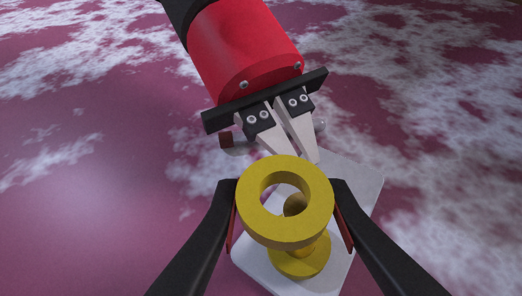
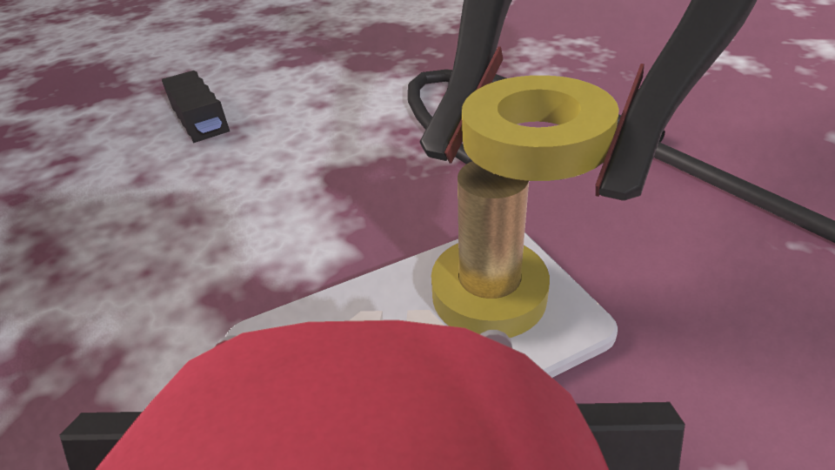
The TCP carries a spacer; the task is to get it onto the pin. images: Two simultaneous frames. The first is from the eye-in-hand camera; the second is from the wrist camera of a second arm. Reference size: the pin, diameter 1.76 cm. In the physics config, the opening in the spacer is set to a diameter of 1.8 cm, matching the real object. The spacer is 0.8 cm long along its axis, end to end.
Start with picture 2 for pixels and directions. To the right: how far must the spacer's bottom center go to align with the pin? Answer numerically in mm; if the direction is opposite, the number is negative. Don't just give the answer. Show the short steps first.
Bottom at (536, 140), pin at (493, 177)
Gap along the axis ≈ 11.0 mm
Pushed straight on, it lands at (533, 180)
Its miss has a component of 40.0 px to the right
Scale that way ≈ 4.14 px/mm
Offset = 40.0 / 4.14 = 9.7 mm
So: -9.7
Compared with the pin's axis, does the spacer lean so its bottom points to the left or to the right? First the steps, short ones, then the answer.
Bottom at (536, 140)
10 mm back along its center line: (538, 100)
If it were straight, that would be at (540, 100)
The difference has a component of 1.3 px to the left
At about 4.68 px/mm, that's 1.3 / 4.68 = 0.3 mm
Its tail end leans asin(0.3 / 10) = 2° that way, so its bottom points to the right
So: right
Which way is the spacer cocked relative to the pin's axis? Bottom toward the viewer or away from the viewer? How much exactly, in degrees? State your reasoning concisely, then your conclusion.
Bottom at (536, 140)
10 mm back along its center line: (538, 100)
If it were straight, that would be at (540, 100)
The difference has a component of 0.3 px away from the viewer
At about 2.14 px/mm, that's 0.3 / 2.14 = 0.1 mm
Its tail end leans asin(0.1 / 10) = 1° that way, so its bottom points toward the viewer
So: 1 degree toward
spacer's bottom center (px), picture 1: (282, 203)
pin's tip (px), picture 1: (304, 210)
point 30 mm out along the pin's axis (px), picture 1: (313, 166)
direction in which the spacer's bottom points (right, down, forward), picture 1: [0.01, 0.66, 0.75]
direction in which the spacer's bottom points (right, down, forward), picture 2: [0.08, 0.77, 0.63]
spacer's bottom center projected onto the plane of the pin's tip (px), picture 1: (282, 216)
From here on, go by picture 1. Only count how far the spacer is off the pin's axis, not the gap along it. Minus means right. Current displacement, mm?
8.5 mm
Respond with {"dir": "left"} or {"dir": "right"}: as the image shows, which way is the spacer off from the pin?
{"dir": "left"}
